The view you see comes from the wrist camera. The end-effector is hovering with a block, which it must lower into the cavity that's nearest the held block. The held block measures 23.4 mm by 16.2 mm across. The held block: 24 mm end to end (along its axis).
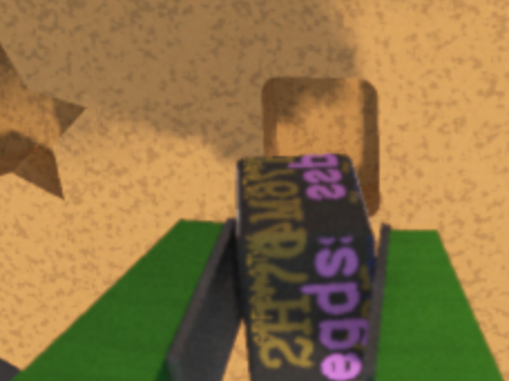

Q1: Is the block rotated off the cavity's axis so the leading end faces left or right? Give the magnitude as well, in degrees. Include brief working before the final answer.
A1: Leading end at (297,226)
20 mm back along its center line: (308,300)
If it were straight, that would be at (275,300)
The difference has a component of 31.2 px right
At about 8.2 px/mm, that's 31.2 / 8.2 = 3.8 mm
Its rear end leans asin(3.8 / 20) = 11° that way, so its leading end points left
Answer: 11 deg left
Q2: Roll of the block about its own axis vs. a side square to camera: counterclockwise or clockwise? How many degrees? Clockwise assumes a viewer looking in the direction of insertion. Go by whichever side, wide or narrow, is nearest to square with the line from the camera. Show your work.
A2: Across its leading end, its midline runs from (244,228) to (349,223)
Square to the camera, that would run from (244,232) to (349,220)
So it's rolled about 5° clockwise
Answer: 5 deg clockwise
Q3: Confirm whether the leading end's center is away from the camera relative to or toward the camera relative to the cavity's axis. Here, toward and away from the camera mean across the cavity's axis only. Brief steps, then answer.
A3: Leading end at (297,226), cavity at (321,150)
Gap along the axis ≈ 30.3 mm
Pushed straight in, it lands at (321,142)
Its miss has a component of 7.2 px toward the camera
Scale that way ≈ 5.22 px/mm
Offset = 7.2 / 5.22 = 1.4 mm
Answer: toward
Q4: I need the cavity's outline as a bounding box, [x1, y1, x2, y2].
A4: [260, 75, 380, 219]
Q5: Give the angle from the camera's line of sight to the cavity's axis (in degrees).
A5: 25
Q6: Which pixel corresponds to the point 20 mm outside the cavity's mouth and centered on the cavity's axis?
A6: (306,202)
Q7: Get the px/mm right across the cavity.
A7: 6.0
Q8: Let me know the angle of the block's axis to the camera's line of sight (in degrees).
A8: 29
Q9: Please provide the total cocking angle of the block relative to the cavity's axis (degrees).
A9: 11
